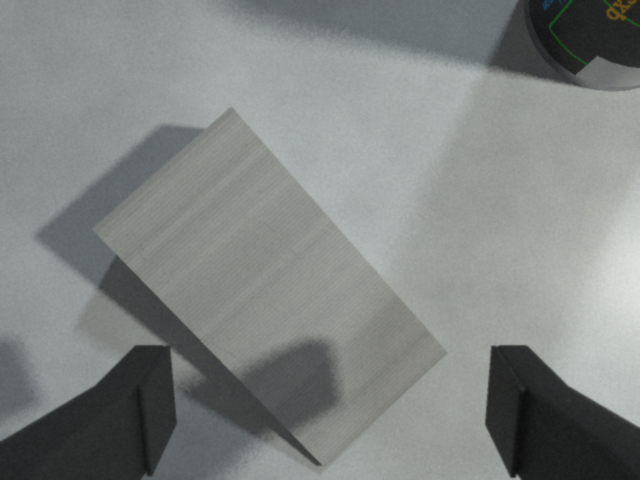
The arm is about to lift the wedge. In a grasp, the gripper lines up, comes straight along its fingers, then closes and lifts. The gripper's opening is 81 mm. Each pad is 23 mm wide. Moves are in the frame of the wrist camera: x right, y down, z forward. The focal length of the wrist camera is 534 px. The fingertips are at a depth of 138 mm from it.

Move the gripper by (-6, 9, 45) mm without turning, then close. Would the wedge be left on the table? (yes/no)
yes

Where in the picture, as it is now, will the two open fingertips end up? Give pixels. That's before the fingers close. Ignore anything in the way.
(193, 376) and (429, 376)
